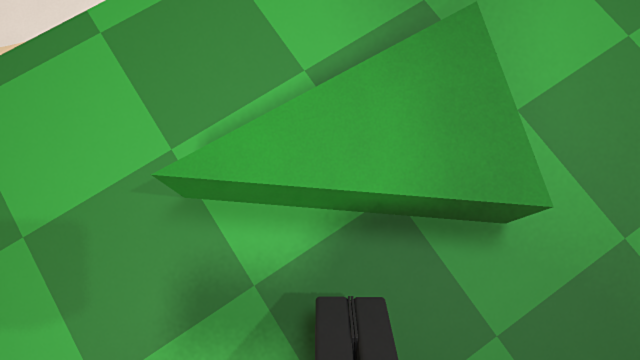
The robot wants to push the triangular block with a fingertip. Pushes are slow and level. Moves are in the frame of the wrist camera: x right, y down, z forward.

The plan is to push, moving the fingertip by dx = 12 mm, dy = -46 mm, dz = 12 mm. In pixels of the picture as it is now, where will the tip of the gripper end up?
(384, 162)

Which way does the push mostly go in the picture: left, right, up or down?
up

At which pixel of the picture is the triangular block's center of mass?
(387, 140)

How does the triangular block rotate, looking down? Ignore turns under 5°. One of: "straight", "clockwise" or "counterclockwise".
straight

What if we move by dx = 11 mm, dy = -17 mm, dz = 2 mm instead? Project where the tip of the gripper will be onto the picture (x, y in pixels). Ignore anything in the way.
(383, 256)
